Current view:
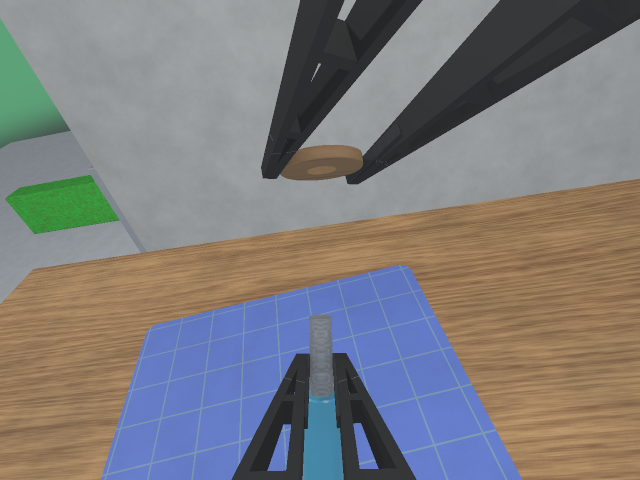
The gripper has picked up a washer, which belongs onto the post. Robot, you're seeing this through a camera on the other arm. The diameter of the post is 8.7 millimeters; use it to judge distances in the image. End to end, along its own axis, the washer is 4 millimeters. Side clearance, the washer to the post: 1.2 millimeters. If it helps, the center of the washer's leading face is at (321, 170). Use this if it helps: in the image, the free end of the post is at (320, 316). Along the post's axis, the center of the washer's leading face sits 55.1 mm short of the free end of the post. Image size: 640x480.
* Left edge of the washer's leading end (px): (279, 174)
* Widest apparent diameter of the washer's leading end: 84 px
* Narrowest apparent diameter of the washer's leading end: 22 px
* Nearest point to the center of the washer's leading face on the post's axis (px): (318, 171)
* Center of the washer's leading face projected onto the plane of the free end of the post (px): (323, 318)
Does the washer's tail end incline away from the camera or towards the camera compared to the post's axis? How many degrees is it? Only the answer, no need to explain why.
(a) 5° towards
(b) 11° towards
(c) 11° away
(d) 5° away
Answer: d
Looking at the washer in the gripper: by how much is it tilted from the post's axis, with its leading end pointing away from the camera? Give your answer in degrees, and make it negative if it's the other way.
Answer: -5
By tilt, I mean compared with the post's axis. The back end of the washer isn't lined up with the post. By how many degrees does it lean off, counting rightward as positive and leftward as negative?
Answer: -5°
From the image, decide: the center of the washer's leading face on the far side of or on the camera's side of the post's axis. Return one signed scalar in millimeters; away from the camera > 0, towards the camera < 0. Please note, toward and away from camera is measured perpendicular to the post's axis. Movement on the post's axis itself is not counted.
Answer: -2.2
